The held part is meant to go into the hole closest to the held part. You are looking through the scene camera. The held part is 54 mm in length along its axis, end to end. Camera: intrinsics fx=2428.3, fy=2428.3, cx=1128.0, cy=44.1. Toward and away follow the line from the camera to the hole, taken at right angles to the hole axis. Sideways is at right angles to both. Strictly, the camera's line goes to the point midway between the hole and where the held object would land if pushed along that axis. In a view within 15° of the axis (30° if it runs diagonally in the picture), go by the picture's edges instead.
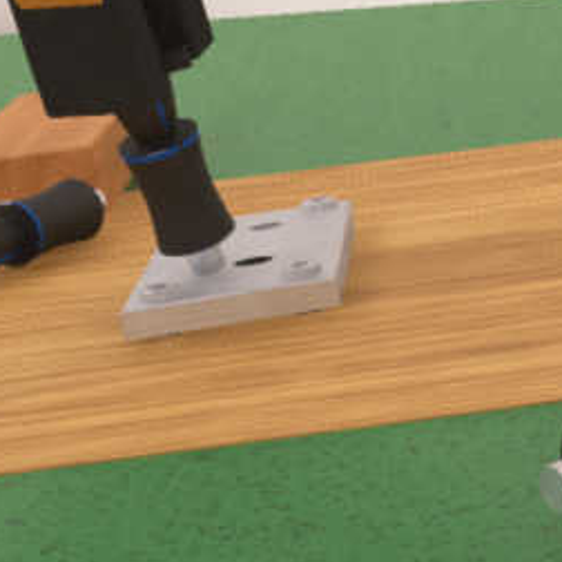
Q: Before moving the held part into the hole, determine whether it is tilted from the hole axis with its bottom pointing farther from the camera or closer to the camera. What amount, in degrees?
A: Farther, 15 deg
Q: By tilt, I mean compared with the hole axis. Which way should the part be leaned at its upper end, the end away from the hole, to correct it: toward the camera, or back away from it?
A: Back away from it
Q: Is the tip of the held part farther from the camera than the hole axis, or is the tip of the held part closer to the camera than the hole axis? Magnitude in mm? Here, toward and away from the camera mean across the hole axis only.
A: Closer, 2 mm
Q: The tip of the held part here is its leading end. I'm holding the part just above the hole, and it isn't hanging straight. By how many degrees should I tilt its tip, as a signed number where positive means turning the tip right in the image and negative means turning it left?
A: -10°
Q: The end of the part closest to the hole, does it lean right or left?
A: It leans right.
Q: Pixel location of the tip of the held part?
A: (208, 266)
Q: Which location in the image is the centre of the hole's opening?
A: (253, 261)
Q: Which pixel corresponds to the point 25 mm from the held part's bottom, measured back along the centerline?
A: (158, 138)
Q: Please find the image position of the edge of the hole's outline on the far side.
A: (252, 257)
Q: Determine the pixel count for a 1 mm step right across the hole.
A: 6.2
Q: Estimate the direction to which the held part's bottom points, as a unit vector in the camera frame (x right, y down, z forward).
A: [0.17, 0.88, 0.45]
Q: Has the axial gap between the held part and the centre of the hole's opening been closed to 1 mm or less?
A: Yes
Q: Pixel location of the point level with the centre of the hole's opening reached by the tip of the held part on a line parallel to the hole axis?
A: (209, 271)
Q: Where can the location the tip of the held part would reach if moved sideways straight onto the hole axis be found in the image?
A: (252, 255)
